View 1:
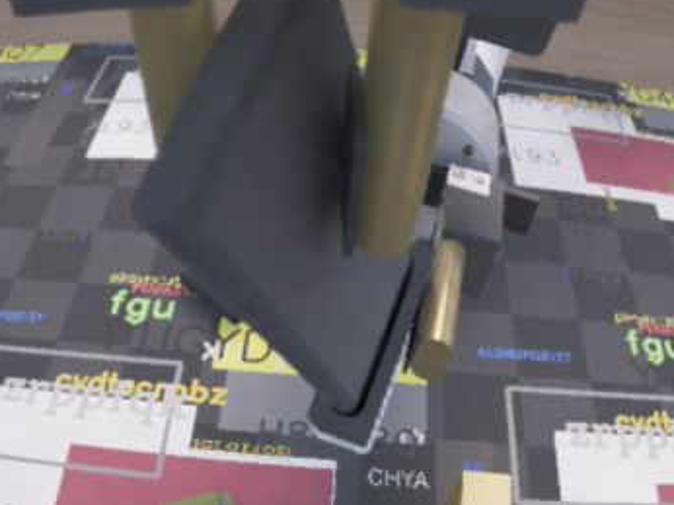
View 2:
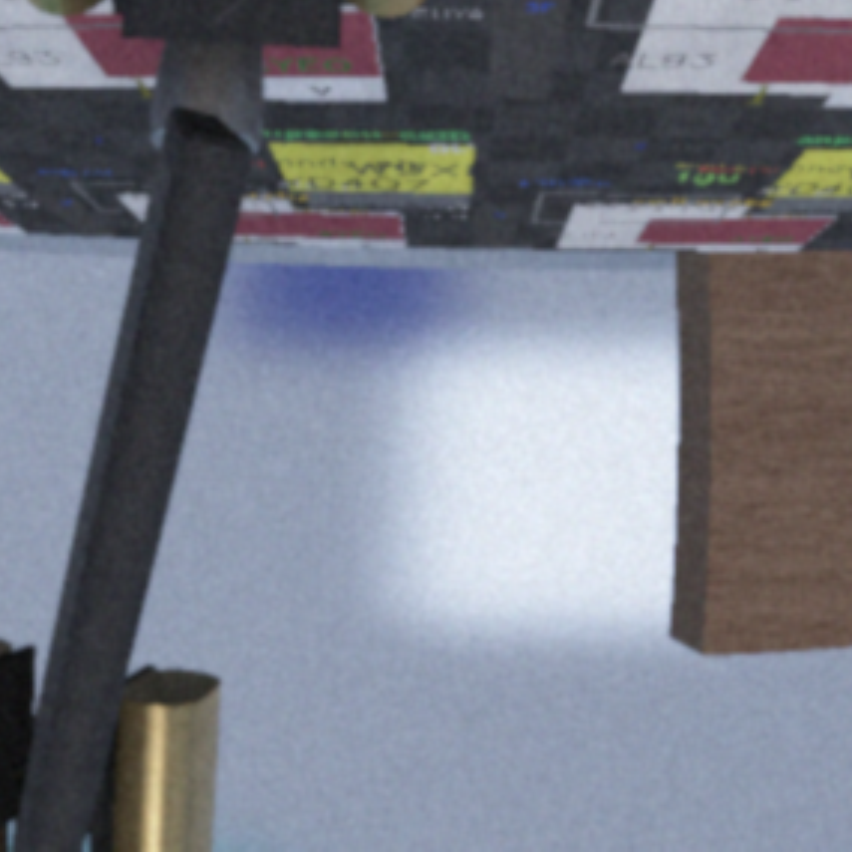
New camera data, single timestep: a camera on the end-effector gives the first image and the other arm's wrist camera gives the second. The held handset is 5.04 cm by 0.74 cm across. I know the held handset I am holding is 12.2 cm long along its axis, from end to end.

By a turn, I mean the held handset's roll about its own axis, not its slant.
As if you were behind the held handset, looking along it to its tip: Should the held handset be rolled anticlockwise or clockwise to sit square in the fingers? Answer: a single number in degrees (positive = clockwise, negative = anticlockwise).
-22
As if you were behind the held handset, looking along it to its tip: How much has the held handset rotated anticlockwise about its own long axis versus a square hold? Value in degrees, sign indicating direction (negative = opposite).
-22
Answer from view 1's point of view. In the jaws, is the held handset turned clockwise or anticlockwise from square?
Clockwise
